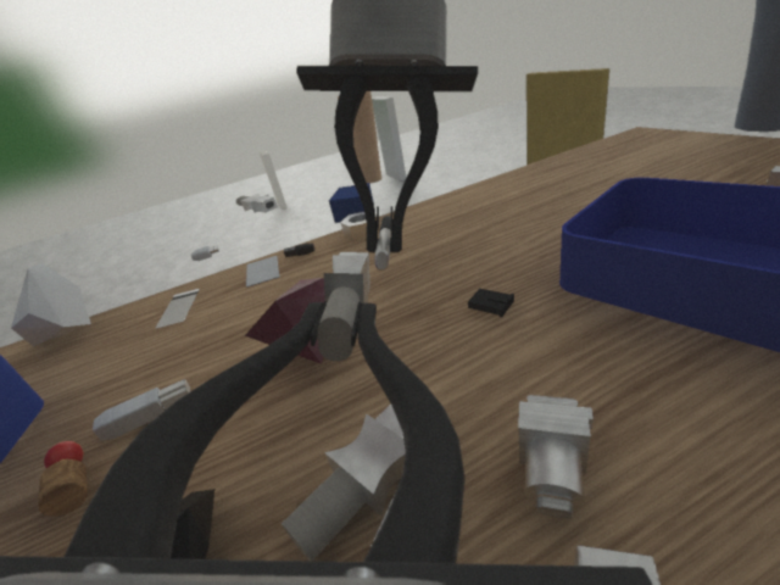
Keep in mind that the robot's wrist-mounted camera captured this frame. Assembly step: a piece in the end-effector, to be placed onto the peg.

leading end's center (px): x=354, y=271
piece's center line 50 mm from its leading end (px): x=343, y=310
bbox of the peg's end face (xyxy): [376, 251, 386, 269]
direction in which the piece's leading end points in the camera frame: [0.01, -0.38, 0.92]
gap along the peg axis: 11.0 mm
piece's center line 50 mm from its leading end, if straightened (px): x=341, y=308
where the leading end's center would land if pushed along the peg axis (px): x=356, y=264

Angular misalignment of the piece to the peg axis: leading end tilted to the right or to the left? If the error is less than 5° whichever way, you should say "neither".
neither

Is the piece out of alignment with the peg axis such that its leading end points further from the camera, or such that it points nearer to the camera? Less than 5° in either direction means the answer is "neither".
neither

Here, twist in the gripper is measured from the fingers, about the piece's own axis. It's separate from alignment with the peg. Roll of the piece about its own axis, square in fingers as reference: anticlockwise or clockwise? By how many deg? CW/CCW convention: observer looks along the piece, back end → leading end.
0°

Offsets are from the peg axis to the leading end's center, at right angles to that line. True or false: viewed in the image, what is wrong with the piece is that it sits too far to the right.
False

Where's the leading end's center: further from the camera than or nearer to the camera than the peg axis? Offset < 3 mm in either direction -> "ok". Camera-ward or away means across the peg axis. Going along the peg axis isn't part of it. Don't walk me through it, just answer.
further
